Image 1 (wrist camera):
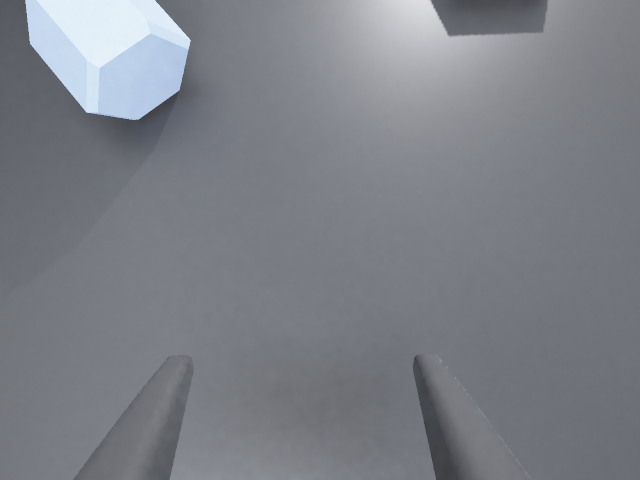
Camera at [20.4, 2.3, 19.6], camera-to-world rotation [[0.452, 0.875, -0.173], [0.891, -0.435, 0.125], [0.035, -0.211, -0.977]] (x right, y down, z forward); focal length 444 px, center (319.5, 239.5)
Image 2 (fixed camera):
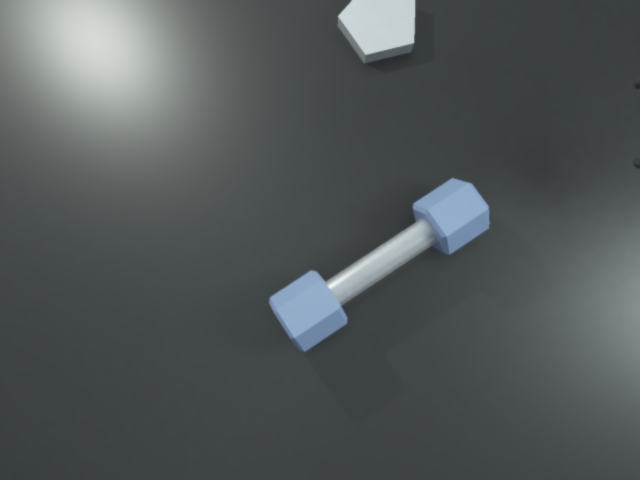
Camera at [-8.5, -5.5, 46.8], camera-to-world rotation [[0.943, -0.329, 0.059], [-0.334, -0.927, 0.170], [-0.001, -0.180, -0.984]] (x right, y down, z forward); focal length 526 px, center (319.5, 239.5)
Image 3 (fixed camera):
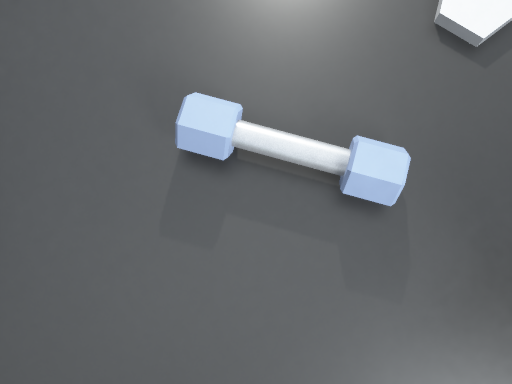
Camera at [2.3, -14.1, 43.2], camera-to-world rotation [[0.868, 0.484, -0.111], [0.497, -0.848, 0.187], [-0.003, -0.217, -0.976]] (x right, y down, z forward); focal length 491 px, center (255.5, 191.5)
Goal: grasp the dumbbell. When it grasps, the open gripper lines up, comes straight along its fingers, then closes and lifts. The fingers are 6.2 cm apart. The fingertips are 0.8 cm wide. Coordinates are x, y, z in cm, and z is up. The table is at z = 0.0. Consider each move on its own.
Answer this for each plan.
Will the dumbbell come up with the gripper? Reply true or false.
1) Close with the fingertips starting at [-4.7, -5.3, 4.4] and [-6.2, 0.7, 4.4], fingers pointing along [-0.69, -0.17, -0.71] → false
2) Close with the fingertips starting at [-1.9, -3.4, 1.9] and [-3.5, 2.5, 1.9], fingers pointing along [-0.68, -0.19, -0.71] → true
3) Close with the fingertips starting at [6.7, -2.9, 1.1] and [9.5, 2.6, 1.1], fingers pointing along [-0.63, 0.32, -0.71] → false
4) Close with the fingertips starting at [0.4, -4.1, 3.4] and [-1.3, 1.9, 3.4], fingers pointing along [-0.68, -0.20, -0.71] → false
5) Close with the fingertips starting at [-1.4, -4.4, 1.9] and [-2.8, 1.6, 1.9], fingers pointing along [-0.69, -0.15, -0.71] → true
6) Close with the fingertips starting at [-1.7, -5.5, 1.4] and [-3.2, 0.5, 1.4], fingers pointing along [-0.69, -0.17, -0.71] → true
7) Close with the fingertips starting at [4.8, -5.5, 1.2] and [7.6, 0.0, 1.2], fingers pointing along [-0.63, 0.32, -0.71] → false
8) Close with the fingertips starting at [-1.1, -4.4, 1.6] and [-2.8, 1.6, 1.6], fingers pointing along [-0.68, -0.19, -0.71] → true
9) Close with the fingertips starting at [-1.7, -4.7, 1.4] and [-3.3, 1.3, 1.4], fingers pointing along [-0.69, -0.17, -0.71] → true
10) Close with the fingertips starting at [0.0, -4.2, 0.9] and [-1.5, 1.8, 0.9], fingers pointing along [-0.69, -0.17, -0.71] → true
